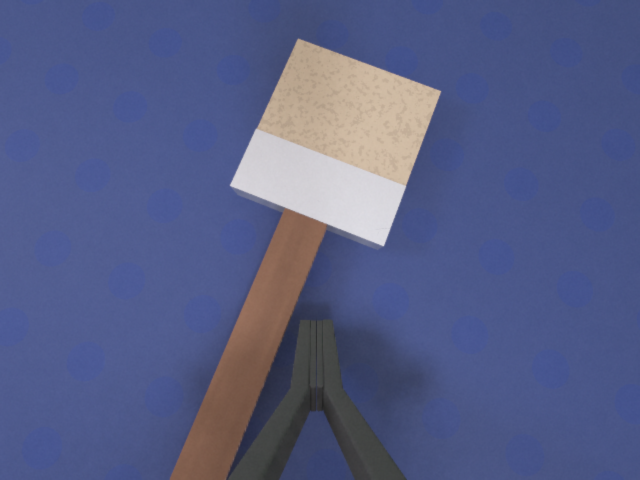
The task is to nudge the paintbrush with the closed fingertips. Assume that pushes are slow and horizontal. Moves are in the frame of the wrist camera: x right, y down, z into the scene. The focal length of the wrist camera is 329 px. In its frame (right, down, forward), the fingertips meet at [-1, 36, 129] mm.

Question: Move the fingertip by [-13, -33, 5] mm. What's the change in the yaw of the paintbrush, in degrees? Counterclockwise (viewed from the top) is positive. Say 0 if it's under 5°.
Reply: -16

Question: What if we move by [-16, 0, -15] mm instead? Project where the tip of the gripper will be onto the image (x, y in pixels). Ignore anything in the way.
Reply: [269, 343]

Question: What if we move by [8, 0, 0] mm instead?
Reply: [337, 332]

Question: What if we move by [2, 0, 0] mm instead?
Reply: [322, 332]

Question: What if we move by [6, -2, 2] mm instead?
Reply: [332, 324]
